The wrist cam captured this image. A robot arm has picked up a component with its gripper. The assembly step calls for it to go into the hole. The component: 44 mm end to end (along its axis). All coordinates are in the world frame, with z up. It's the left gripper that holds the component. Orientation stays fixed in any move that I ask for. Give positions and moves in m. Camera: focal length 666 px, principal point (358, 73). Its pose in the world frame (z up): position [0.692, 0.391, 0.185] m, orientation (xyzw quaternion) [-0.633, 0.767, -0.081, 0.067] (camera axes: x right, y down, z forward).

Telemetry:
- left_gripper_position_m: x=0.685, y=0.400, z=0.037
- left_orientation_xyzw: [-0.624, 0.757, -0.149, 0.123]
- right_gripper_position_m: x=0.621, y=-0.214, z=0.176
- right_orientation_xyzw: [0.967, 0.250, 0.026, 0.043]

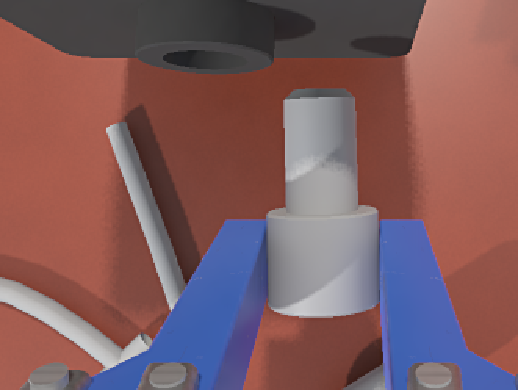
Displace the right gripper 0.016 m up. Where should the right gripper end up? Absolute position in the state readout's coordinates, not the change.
x=0.621, y=-0.214, z=0.192
